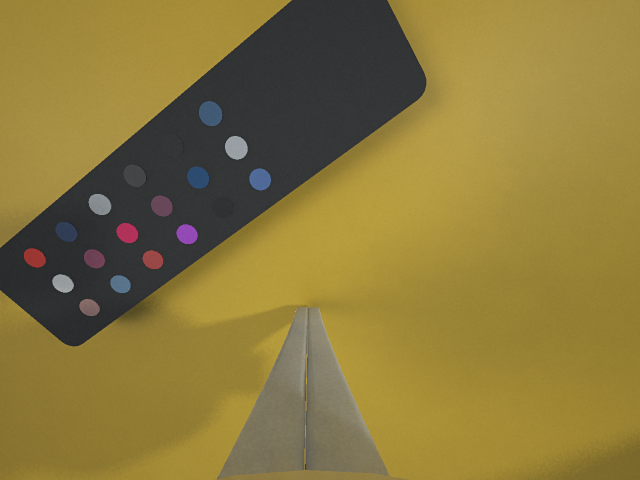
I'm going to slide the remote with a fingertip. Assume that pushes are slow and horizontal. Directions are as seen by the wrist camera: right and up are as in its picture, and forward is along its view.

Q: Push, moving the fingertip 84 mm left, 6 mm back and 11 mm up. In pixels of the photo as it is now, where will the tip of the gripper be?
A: (102, 289)

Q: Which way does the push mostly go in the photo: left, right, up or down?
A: left

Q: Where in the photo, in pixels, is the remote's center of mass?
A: (199, 183)

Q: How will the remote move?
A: It slides, and turns clockwise by about 10° (seen from above).
